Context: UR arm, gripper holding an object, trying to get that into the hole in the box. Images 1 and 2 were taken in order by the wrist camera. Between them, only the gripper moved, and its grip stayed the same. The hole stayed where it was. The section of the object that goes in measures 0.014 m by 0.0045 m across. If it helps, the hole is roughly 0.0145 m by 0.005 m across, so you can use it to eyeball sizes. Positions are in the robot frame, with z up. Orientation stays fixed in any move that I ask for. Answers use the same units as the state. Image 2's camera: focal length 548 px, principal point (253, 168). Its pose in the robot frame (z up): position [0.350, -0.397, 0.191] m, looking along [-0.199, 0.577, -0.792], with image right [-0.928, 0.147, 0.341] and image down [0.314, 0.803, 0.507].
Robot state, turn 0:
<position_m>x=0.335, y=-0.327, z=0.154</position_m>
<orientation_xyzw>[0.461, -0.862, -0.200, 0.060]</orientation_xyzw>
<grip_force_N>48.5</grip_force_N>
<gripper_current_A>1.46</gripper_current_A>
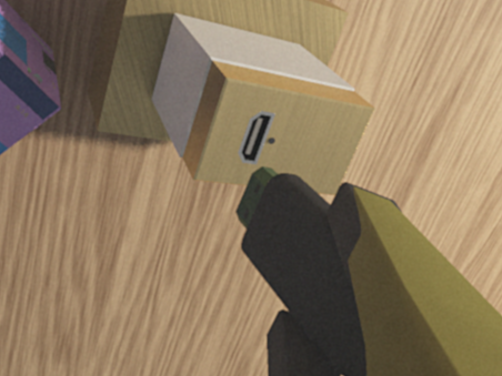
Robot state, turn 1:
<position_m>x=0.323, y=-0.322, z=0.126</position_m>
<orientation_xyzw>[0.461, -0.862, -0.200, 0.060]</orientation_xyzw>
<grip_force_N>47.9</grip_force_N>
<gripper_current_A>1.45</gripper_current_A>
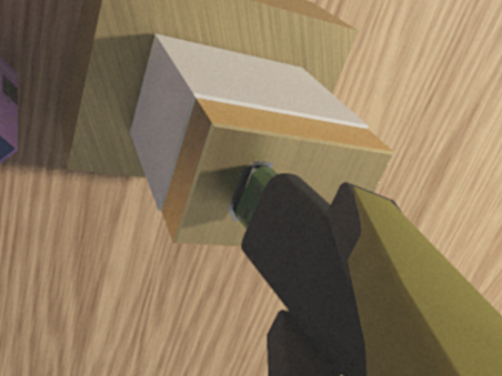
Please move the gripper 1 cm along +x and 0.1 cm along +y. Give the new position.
x=0.333, y=-0.321, z=0.126
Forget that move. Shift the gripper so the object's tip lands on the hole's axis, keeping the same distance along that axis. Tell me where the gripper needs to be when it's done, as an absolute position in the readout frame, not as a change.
x=0.323, y=-0.321, z=0.126
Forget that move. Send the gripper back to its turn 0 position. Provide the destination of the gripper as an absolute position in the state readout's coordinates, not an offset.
x=0.335, y=-0.327, z=0.154
